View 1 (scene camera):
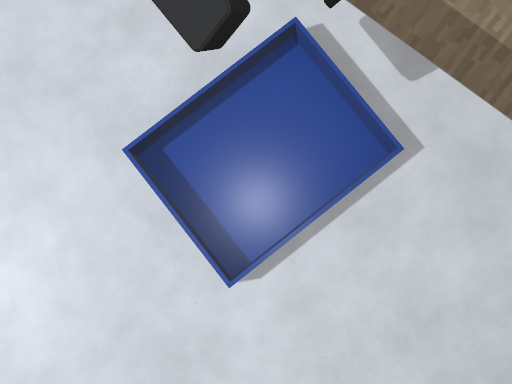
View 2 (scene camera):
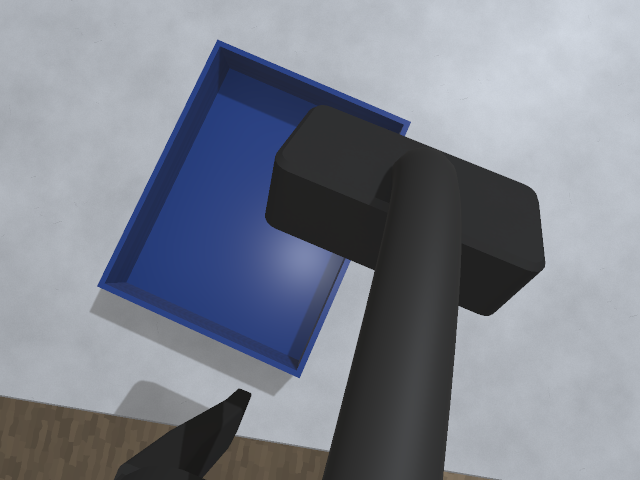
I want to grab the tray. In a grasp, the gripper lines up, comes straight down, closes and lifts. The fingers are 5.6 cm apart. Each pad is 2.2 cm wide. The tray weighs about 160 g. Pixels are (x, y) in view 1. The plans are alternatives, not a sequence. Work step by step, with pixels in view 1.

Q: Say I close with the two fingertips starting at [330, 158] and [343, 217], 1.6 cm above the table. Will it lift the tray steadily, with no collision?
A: Way in: clear.
The fingers overlap it by 1.7 cm from their tips.
Width at the pads: 1.4 cm
Once gripped, the pads press on it head-on.
Weight: about 160 g
Center of mass: [262, 153], 8.2 cm horizontally from the middle of where it's gripped
The pads can hold that.
Answer: Yes

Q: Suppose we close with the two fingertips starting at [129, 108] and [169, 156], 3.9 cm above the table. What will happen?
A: Way in: clear.
Between the pads: nothing. They close 0.5 cm short of it.
Answer: The fingers miss it, and close on air.
